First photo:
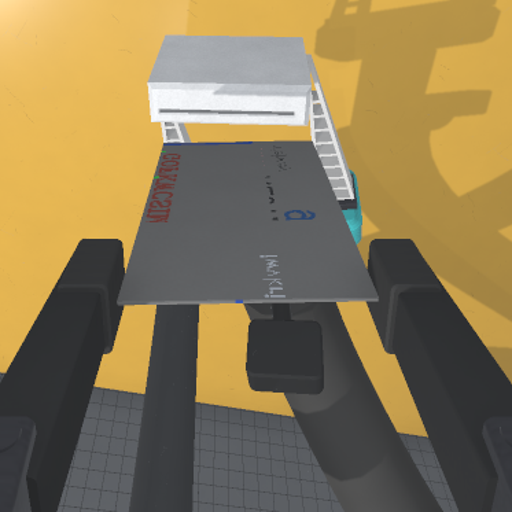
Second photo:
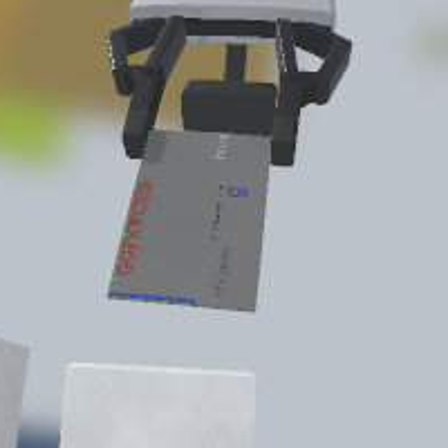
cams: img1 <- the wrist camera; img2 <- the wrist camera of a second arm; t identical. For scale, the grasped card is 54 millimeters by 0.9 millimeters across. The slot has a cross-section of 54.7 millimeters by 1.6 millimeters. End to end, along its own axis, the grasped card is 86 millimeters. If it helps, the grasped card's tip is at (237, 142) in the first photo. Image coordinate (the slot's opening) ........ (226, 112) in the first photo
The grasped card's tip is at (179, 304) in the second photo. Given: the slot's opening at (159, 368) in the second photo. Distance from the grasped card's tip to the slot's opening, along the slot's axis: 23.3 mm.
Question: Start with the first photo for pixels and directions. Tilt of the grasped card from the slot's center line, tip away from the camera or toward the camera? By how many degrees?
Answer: away, 13°

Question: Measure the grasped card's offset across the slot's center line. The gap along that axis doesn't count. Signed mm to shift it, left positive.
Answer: 5.0 mm

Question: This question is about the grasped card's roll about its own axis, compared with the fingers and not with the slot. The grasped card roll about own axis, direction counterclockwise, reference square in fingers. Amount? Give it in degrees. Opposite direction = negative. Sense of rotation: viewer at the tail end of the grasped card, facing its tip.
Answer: 1

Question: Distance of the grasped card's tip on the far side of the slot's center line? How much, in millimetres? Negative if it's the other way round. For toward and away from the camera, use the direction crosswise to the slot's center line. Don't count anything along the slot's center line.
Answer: -2.2

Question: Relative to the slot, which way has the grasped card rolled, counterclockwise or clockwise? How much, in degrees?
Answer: counterclockwise, 1°

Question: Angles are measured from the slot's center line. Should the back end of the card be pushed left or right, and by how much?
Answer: Left, 2°

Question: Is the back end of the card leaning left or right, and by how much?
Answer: Right, 2°
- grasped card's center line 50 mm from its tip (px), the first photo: (242, 212)
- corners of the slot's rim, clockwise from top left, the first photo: (161, 109), (292, 112), (292, 116), (161, 113)
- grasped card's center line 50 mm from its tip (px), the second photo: (199, 194)
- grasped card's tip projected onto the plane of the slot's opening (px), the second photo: (174, 369)
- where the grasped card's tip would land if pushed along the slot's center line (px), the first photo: (239, 109)
